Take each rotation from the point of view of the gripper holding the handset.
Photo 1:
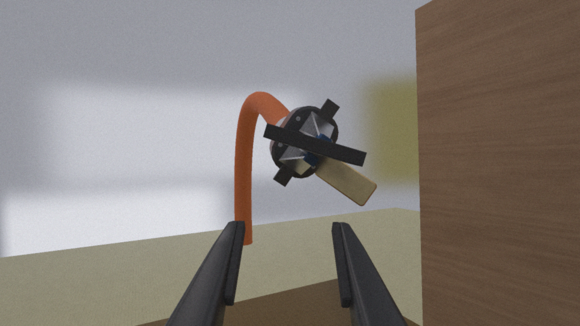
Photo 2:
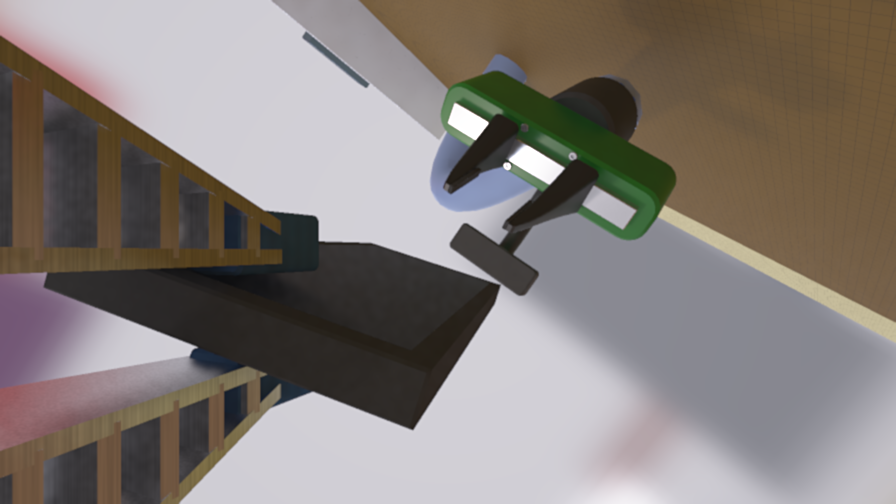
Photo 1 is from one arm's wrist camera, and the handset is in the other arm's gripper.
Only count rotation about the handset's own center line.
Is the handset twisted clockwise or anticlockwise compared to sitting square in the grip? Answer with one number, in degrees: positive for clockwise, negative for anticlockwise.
+17
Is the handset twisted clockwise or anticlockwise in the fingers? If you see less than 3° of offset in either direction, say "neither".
clockwise
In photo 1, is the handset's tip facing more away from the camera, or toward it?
toward
